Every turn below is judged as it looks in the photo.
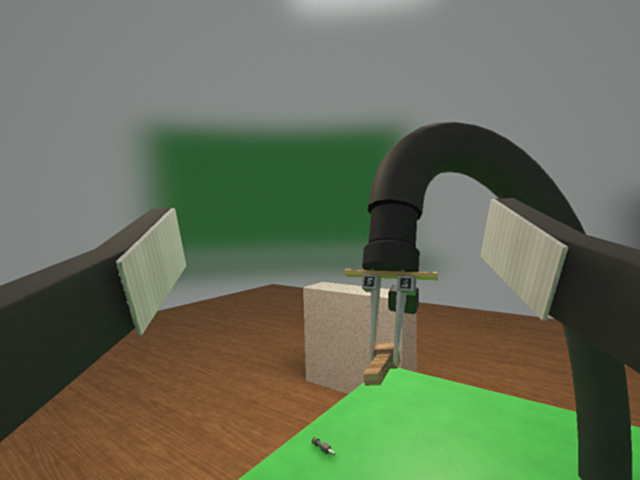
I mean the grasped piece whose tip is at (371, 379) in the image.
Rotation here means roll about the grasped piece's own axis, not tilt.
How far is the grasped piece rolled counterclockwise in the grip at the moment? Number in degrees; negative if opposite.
10.6
